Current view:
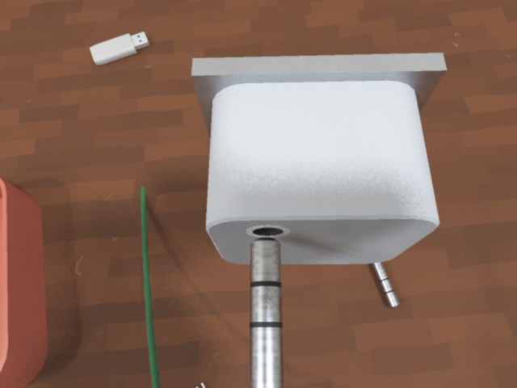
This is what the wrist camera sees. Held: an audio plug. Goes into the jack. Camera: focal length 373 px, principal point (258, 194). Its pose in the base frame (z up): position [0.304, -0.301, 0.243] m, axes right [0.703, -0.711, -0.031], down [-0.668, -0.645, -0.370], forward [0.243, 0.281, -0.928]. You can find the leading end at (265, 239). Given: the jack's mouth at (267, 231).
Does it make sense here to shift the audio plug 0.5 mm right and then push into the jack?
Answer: Yes. It's already straight, so go ahead.

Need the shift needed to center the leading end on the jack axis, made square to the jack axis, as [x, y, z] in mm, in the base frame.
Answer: [0.4, -0.4, -0.2]

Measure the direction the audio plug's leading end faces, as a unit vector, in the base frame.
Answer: [0.71, 0.70, 0.00]

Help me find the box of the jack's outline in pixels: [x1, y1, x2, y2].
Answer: [252, 227, 283, 235]

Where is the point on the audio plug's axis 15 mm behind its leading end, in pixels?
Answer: (265, 314)

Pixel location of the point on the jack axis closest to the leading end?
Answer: (268, 240)

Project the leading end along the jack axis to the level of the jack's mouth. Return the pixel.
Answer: (265, 231)

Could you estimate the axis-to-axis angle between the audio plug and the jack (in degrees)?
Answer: 0.0
